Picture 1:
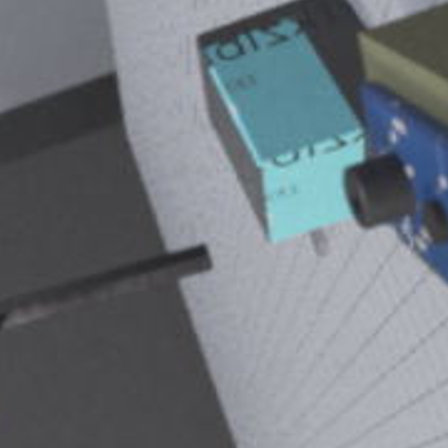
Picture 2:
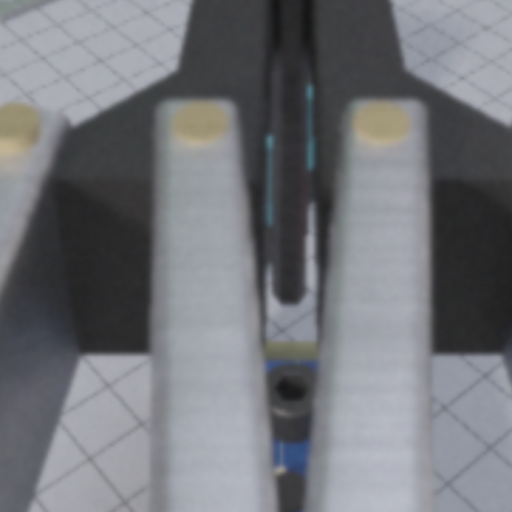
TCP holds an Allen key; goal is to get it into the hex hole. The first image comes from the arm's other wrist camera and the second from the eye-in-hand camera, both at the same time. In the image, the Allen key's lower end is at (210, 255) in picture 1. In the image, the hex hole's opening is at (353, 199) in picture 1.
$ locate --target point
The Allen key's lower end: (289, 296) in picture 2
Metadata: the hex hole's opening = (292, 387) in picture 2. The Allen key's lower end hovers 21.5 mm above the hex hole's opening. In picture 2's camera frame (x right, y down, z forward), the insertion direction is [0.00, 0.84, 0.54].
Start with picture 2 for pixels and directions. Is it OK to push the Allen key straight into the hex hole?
No. Swing the Allen key's back end 4° closer to the camera, pivoting on its tip. Move the Allen key 2.5 mm farther from the camera. Then guide it straight in.
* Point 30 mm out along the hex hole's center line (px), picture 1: (149, 264)
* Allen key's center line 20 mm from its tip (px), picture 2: (290, 177)
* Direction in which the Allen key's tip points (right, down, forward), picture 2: [-0.01, 0.88, 0.48]
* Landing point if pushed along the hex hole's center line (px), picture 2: (289, 400)
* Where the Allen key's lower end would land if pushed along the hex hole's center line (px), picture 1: (360, 207)
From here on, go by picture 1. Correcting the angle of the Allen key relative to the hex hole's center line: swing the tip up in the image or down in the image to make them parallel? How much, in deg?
2° up
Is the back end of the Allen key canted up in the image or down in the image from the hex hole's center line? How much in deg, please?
2° up
